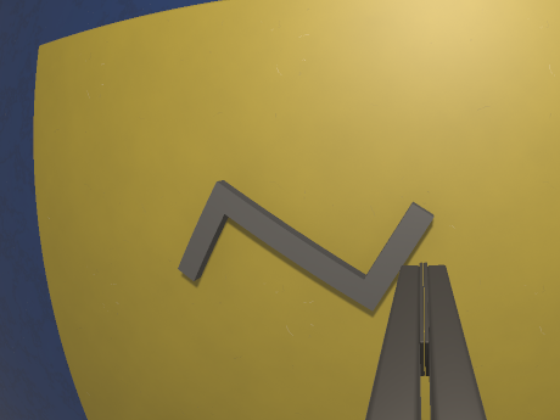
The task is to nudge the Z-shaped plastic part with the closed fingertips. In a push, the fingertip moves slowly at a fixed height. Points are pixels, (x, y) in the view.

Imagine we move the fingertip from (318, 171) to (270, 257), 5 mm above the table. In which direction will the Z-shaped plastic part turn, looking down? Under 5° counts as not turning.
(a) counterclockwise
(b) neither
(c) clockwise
a
